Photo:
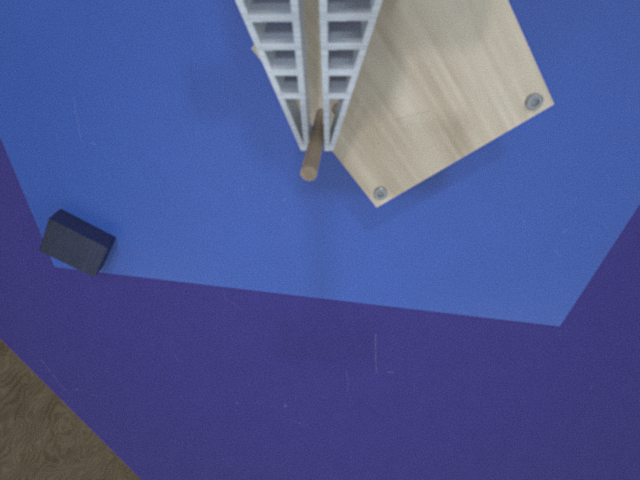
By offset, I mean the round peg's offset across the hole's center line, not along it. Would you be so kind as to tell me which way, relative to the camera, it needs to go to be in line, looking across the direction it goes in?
Toward the camera
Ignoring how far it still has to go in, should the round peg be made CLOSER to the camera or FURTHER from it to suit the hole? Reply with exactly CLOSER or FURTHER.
CLOSER
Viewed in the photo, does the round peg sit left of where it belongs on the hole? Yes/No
Yes
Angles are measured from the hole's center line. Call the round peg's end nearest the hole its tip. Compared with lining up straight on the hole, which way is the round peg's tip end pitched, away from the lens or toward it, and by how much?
Toward the lens, 6°
